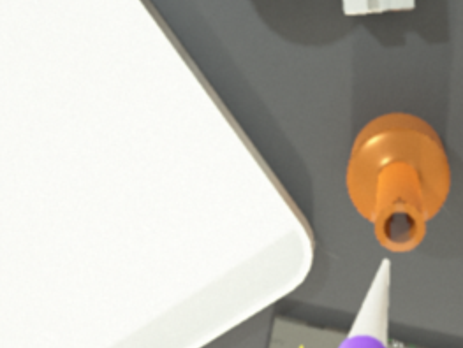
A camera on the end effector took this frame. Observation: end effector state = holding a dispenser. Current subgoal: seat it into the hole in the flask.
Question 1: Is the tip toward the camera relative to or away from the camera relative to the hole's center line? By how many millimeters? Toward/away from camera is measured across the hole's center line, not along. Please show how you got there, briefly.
Tip at (386, 262), hole at (400, 227)
Gap along the axis ≈ 21.5 mm
Pushed straight in, it lands at (386, 236)
Its miss has a component of 8.4 px away from the camera
Scale that way ≈ 3.53 px/mm
Offset = 8.4 / 3.53 = 2.4 mm
Answer: 2.4 mm away

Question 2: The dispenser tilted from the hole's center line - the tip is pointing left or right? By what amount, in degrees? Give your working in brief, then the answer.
Tip at (386, 262)
30 mm back along its center line: (374, 310)
If it were straight, that would be at (385, 310)
The difference has a component of 10.5 px left
At about 4.79 px/mm, that's 10.5 / 4.79 = 2.2 mm
Its back end leans asin(2.2 / 30) = 4° that way, so its tip points right
Answer: 4° right

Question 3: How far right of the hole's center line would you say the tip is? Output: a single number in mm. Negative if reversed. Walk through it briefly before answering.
Tip at (386, 262), hole at (400, 227)
Gap along the axis ≈ 21.5 mm
Pushed straight in, it lands at (386, 236)
Its miss has a component of 13.1 px left
Scale that way ≈ 3.69 px/mm
Offset = 13.1 / 3.69 = 3.6 mm
Answer: -3.6

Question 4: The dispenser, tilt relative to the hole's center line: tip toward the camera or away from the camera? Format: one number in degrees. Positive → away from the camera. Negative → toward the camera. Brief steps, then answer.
If it were straight, the dispenser would be seen about 19° from end-on
It's seen about 20° from end-on
Its back end leans 20 - 19 = 1° away from the camera, so its tip points toward the camera
Answer: -1
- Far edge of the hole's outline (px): (400, 243)
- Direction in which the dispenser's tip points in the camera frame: [0.08, -0.37, 0.93]
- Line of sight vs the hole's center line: 17°
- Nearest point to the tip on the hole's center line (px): (400, 253)
